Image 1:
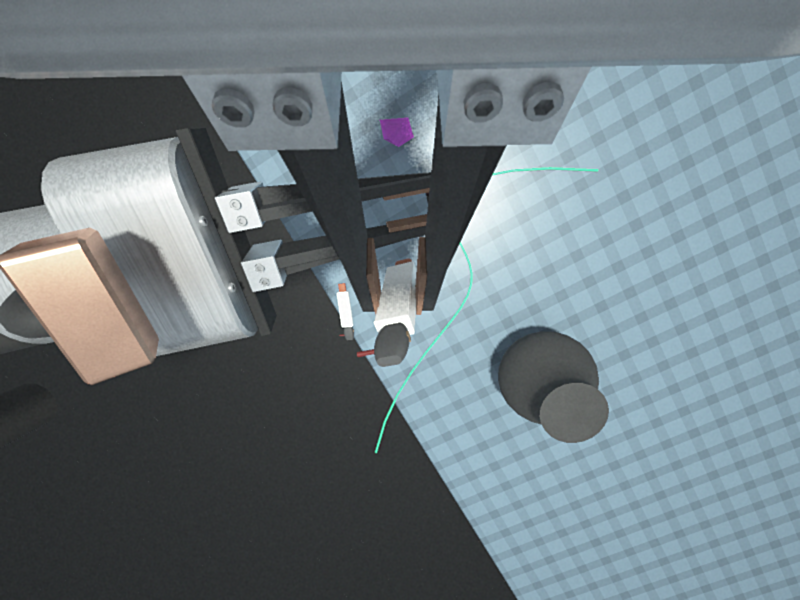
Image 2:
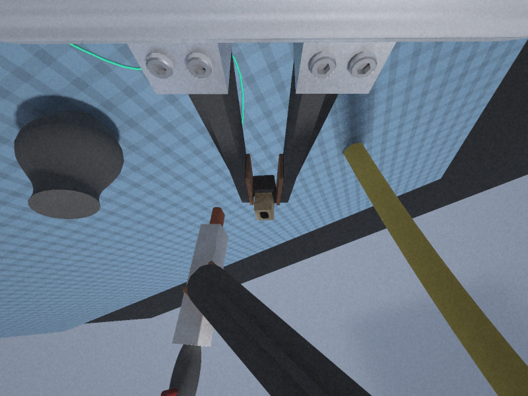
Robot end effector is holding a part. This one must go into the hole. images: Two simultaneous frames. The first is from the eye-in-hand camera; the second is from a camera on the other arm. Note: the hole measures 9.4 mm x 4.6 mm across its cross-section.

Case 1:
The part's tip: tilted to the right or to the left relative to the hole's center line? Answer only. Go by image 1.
Right
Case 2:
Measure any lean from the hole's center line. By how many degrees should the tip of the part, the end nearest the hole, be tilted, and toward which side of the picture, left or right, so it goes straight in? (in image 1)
6° to the left
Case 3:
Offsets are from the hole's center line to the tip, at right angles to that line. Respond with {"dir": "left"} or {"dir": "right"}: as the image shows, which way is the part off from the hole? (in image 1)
{"dir": "left"}
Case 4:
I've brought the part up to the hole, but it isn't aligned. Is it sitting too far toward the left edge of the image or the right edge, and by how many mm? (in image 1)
The left edge, 27.9 mm
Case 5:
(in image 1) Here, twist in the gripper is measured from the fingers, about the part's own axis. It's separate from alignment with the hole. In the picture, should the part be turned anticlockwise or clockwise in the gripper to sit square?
clockwise
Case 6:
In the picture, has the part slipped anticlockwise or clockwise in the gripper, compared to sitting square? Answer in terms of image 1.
anticlockwise
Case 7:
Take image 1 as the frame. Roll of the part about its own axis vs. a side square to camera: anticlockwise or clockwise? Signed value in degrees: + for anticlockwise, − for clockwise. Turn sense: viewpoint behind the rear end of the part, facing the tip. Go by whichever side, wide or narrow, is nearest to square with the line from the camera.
24
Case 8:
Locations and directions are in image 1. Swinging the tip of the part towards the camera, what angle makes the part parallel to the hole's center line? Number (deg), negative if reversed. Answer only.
-2
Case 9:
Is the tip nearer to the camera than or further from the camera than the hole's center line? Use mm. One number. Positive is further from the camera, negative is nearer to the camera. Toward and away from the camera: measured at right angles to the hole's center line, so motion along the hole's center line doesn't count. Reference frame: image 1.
19.2
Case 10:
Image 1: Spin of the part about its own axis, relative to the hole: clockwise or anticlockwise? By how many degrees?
1° anticlockwise
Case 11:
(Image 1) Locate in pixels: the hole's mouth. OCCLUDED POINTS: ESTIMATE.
[448, 208]
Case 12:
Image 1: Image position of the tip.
[403, 262]
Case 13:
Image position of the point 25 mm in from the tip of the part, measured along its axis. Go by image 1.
[400, 287]
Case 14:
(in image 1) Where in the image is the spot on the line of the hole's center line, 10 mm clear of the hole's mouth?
[450, 214]
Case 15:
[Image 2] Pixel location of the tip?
[219, 211]
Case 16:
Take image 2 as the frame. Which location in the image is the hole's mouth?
[264, 215]
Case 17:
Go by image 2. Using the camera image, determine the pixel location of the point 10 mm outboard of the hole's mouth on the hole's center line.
[263, 230]
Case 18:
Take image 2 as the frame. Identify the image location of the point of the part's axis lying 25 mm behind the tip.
[208, 262]
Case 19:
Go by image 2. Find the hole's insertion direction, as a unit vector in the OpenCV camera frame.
[0.03, -0.88, 0.47]
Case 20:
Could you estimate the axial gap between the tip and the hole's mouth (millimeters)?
10.1
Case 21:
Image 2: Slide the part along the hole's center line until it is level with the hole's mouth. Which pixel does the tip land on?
[221, 193]
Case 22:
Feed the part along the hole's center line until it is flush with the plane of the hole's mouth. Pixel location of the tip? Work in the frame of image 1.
[403, 255]
